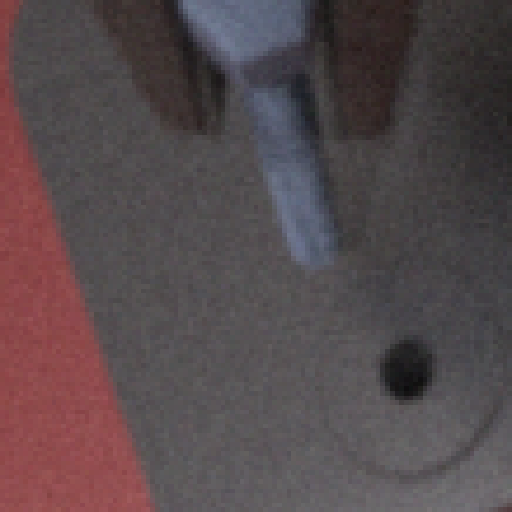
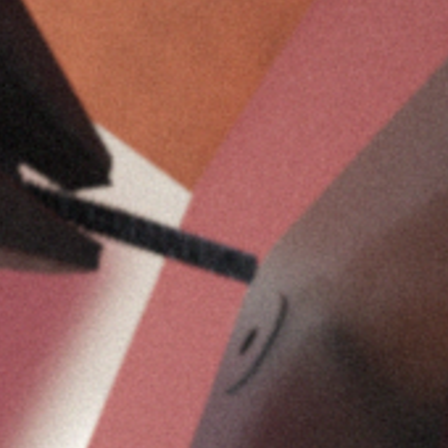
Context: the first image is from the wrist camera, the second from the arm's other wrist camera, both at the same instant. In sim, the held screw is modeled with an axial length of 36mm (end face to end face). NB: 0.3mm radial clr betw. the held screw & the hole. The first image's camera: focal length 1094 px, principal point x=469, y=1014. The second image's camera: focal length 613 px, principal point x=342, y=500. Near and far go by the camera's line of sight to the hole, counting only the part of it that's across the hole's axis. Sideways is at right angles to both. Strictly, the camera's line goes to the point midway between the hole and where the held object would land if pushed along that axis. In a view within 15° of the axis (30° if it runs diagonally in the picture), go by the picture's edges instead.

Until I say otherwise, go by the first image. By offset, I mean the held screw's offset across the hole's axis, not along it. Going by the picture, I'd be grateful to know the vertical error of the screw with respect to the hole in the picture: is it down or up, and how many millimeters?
Up, 9.5 mm
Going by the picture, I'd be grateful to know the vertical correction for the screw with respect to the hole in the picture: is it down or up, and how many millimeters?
Down, 9.5 mm
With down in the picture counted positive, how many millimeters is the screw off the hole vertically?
-9.5 mm
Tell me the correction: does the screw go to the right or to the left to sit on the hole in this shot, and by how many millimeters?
To the right, 6.4 millimeters
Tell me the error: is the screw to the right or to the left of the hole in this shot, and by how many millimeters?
To the left, 6.4 millimeters
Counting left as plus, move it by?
-6.4 mm
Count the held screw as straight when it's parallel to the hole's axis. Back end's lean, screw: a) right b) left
a
